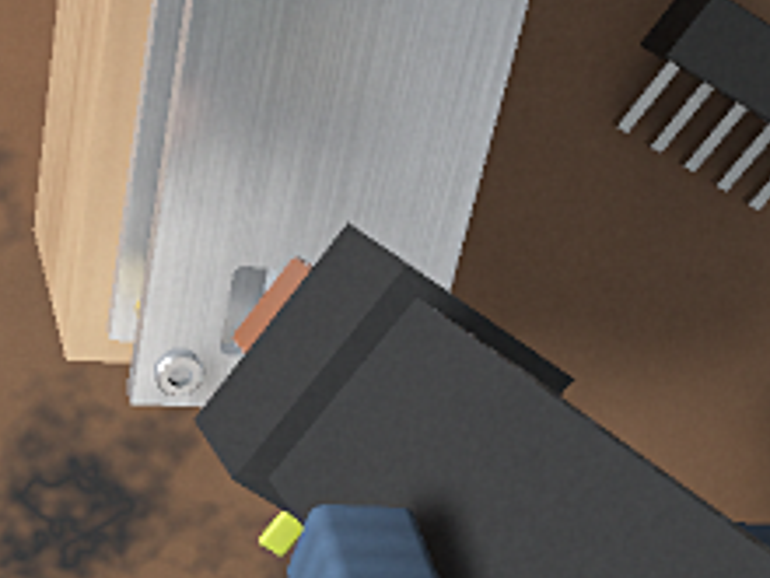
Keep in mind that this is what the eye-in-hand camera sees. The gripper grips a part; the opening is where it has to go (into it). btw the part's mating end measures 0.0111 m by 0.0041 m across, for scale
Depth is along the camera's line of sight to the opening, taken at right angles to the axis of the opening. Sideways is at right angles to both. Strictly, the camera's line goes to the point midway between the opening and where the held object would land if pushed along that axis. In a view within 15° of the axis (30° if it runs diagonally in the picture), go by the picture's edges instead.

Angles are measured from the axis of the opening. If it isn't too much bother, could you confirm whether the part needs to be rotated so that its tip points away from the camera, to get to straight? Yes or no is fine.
No

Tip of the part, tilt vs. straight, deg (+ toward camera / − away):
-3.1°

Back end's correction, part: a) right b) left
b

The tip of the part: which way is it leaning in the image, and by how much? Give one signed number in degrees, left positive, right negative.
5.6°

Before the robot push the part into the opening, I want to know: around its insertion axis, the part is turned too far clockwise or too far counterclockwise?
Too far clockwise

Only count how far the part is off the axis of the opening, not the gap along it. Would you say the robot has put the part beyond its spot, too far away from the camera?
No

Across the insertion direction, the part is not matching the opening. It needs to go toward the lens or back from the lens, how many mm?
Back from the lens, 13.4 mm.

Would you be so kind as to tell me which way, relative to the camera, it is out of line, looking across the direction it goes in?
Toward the camera
